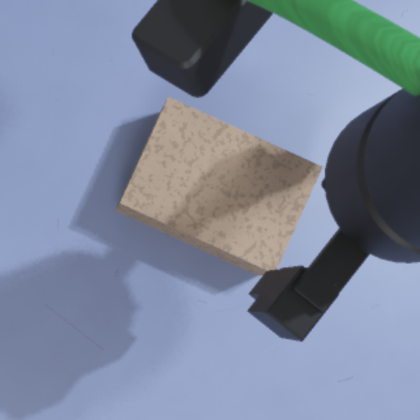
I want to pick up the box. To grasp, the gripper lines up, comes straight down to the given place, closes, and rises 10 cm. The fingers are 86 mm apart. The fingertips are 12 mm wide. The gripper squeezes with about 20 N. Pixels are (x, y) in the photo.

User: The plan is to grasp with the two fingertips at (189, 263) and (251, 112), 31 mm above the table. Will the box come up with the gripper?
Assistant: Yes
